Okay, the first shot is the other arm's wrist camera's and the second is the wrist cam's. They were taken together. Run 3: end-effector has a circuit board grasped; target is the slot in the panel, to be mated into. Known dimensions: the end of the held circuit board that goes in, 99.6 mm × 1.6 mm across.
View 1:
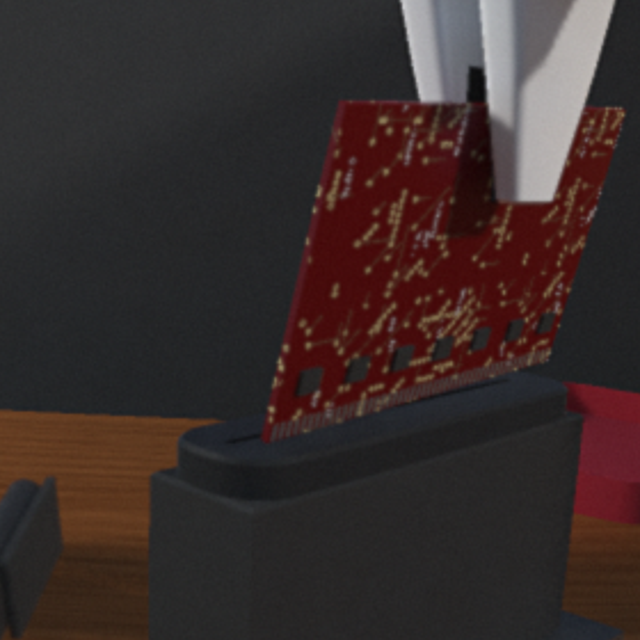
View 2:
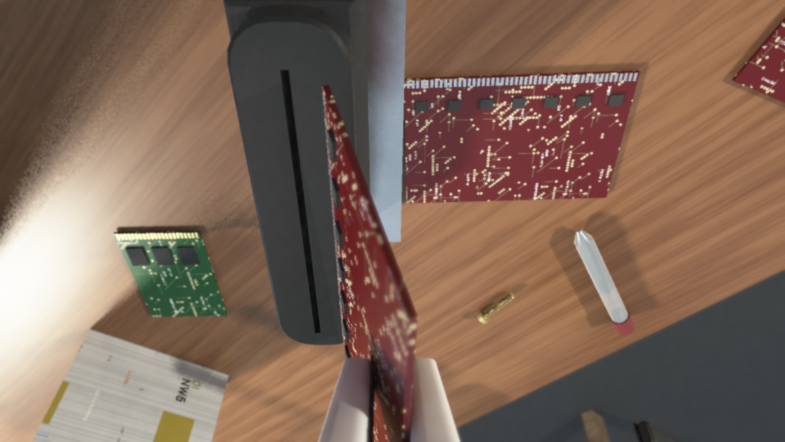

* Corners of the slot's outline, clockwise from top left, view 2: (281, 78), (289, 78), (320, 329), (314, 329)
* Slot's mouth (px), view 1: (388, 407)
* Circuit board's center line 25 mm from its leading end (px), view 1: (453, 293)
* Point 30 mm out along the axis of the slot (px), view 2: (290, 305)
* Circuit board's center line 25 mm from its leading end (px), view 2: (356, 304)
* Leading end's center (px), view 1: (424, 395)

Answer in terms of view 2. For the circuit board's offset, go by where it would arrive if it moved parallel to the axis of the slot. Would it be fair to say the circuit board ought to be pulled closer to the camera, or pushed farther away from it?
pushed

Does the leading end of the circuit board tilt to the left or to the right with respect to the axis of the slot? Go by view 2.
Left
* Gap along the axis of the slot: 4.7 mm
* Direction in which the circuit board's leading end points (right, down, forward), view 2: [-0.27, -0.67, 0.69]
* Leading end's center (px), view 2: (337, 237)

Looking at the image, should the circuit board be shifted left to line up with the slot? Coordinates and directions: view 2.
Yes
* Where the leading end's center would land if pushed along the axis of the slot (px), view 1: (423, 415)
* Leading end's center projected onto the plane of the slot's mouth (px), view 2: (338, 227)
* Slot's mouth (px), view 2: (304, 227)
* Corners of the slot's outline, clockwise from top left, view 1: (231, 439), (501, 380), (507, 381), (238, 442)

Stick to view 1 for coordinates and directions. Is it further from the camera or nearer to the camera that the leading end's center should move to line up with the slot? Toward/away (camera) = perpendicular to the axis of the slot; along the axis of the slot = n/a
Further

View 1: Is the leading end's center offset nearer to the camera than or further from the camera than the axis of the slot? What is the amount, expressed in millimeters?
6.0 mm nearer
